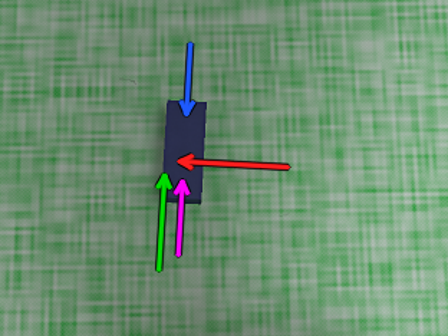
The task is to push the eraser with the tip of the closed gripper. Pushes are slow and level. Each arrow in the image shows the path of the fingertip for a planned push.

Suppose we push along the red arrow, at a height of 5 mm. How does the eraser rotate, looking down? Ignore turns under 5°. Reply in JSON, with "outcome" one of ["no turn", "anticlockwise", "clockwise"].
{"outcome": "clockwise"}
